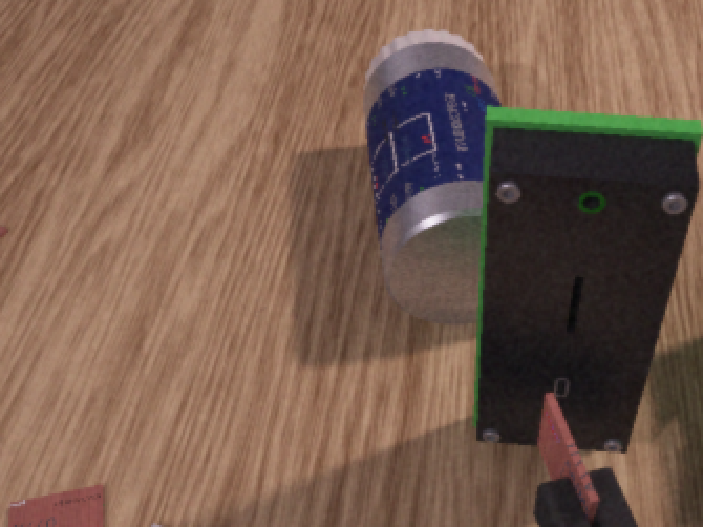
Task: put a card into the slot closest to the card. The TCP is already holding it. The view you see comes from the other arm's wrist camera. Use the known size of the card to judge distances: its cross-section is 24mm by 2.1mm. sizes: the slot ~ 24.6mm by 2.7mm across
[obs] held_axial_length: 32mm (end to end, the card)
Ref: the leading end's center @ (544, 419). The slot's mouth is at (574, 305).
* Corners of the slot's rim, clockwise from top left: (574, 276), (584, 276), (574, 332), (566, 332)
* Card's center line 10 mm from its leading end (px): (557, 450)
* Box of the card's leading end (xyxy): [537, 391, 552, 444]
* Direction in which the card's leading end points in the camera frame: [-0.28, -0.73, 0.62]
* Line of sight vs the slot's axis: 47°
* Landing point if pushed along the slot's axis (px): (548, 303)
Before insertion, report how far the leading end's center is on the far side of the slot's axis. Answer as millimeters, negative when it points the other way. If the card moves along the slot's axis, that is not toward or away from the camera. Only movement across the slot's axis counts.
-0.6
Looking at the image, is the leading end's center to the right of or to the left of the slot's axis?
Left
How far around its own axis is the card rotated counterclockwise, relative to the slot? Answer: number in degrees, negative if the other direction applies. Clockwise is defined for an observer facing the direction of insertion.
0
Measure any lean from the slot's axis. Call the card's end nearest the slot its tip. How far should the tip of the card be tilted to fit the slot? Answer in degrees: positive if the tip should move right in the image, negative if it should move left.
+21°
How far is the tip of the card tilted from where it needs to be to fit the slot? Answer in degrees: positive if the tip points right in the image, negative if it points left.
-21°
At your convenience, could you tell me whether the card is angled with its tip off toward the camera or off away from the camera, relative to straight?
Toward
